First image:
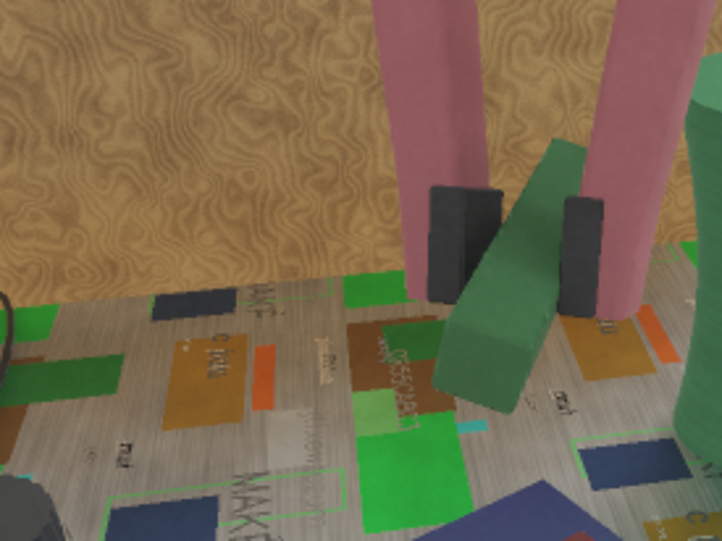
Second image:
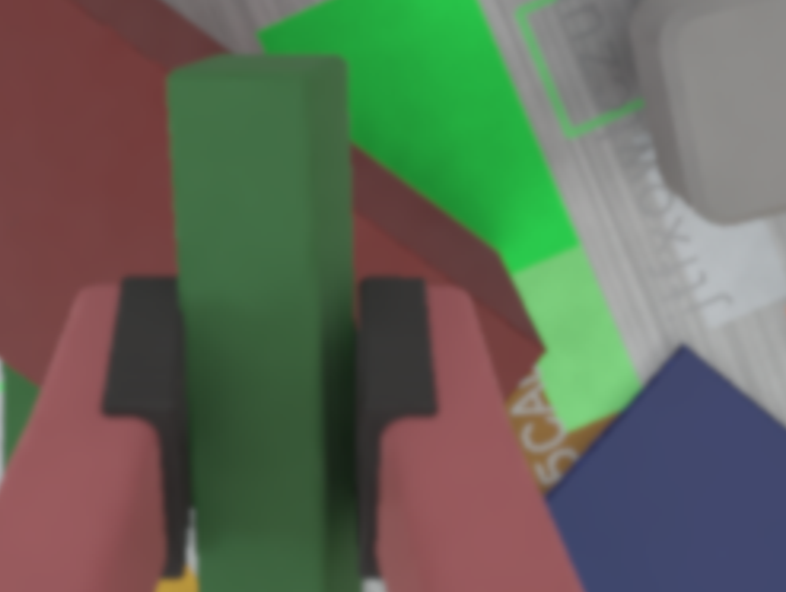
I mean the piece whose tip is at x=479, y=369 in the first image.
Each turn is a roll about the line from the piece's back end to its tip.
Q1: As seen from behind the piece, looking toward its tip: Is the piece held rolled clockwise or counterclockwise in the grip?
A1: counterclockwise
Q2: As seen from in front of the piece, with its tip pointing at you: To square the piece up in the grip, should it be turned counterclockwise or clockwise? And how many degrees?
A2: 17° counterclockwise
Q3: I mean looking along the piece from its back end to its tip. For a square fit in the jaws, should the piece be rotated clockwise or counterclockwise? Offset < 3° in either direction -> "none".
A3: clockwise
